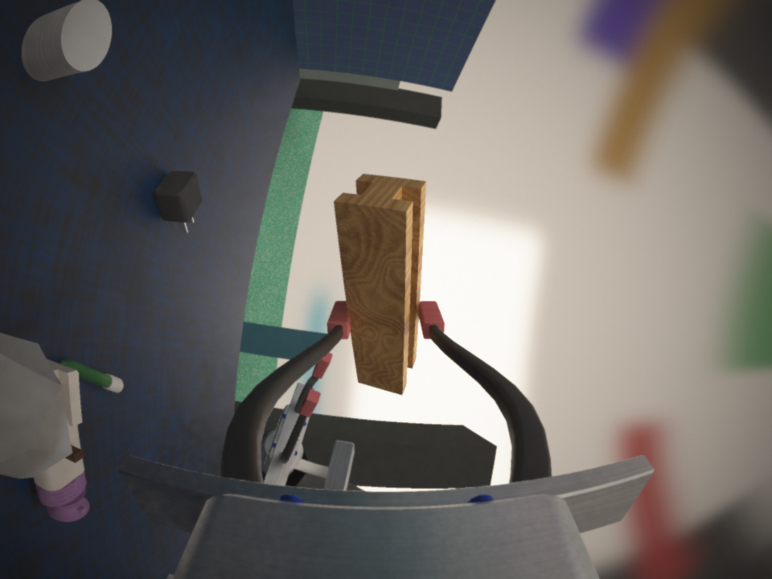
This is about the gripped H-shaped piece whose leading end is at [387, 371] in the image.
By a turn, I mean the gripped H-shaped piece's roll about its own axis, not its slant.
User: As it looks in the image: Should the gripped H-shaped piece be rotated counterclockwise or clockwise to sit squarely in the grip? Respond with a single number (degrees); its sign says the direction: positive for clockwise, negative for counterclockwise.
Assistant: -20
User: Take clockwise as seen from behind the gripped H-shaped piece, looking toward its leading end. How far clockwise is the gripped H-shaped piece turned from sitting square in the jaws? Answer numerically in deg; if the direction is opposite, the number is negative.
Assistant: +20
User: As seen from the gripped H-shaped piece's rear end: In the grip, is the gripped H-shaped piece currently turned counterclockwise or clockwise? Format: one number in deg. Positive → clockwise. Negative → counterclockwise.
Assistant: +20
